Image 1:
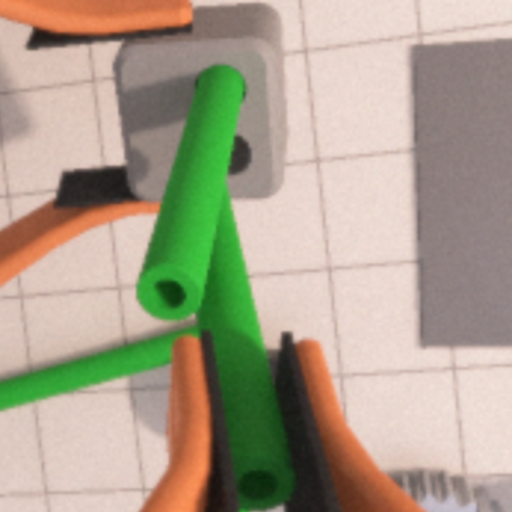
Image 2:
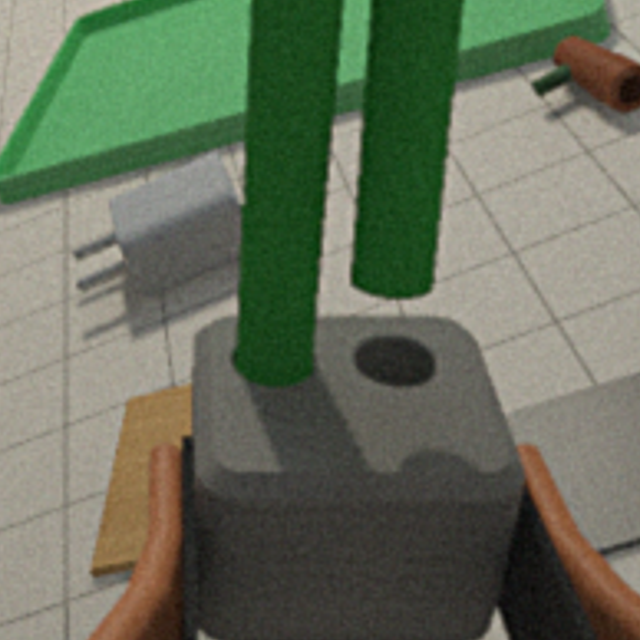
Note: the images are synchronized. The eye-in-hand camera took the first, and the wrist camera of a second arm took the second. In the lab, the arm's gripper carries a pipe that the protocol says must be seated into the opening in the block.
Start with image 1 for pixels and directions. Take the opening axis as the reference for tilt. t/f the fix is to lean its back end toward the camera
false
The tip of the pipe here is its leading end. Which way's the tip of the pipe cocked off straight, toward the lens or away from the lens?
Away
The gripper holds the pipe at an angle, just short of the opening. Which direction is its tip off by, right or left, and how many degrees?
Left, 10 degrees
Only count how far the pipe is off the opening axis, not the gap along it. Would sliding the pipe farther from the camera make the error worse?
No
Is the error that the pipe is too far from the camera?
No
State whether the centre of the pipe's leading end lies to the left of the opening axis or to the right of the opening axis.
Left
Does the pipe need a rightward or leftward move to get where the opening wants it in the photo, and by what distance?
Rightward, 4.4 mm
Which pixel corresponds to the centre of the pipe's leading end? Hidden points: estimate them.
(199,172)
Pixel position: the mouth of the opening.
(226,154)
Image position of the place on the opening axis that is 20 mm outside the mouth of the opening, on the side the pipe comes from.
(216,198)
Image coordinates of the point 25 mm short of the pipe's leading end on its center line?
(211,233)
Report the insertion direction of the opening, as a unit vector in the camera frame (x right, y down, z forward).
[0.19, -0.48, 0.86]
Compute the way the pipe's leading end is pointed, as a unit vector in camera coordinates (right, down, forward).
[0.00, -0.47, 0.88]
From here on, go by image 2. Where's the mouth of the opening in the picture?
(395,360)
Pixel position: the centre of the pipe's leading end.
(391,283)
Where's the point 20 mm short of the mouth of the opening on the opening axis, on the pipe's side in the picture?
(415,215)
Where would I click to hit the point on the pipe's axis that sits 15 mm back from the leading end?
(403,153)
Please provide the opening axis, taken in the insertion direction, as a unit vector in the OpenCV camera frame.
[-0.01, 0.83, 0.56]
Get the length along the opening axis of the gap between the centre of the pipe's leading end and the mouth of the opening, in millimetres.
13.4 mm
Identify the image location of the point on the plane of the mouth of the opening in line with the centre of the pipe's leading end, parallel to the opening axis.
(379,379)
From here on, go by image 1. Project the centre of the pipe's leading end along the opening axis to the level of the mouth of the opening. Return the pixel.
(206,144)
